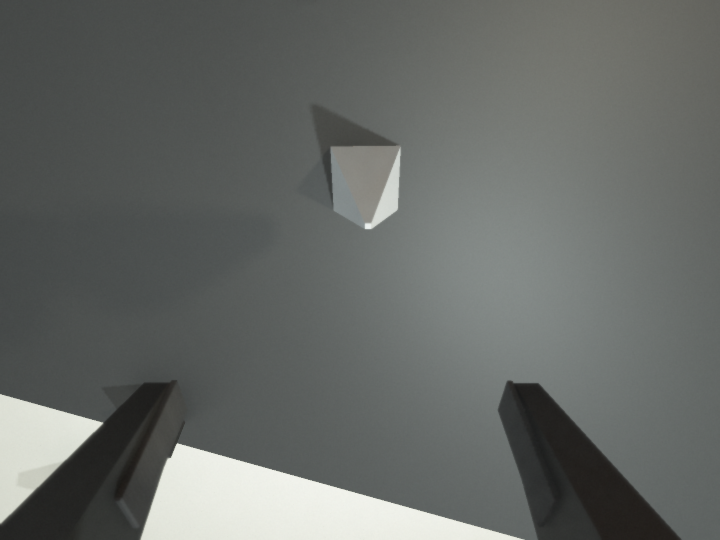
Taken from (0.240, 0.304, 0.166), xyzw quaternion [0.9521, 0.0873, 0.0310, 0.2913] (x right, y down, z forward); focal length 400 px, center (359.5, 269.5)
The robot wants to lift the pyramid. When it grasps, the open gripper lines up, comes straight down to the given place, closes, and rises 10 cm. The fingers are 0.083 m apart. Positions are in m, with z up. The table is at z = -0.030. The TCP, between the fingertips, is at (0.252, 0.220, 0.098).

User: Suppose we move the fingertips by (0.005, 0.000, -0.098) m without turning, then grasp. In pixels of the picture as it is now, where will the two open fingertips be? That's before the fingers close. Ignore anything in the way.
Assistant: (270, 221) and (448, 223)

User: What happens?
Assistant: It's held firmly, and lifts cleanly.
